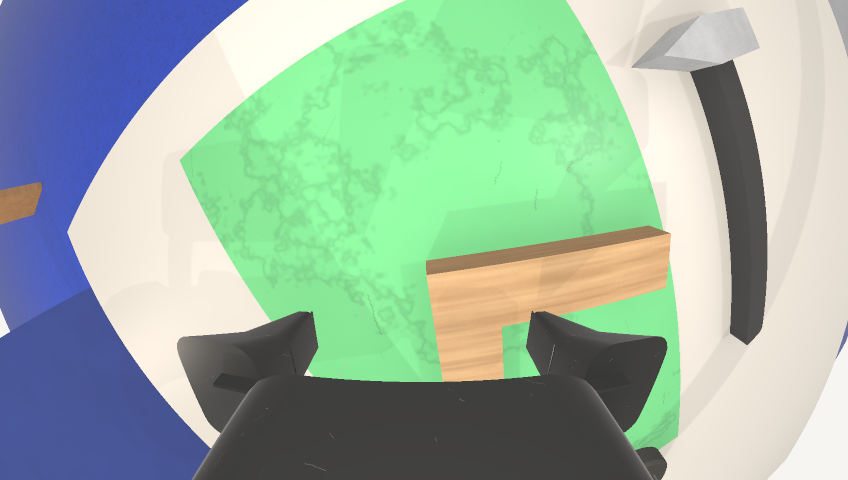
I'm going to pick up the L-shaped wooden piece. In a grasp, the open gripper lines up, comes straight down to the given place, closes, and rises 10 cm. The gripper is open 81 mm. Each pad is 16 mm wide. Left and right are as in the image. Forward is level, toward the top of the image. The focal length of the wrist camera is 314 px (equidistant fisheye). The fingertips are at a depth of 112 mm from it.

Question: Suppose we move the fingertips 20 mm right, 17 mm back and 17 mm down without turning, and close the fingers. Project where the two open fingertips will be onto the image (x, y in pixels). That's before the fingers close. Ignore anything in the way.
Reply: (376, 345) and (553, 339)

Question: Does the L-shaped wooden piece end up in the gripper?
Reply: Yes

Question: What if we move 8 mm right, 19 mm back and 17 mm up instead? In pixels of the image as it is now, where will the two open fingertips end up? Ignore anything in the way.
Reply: (332, 398) and (554, 392)

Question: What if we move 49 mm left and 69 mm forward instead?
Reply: (189, 153) and (395, 134)
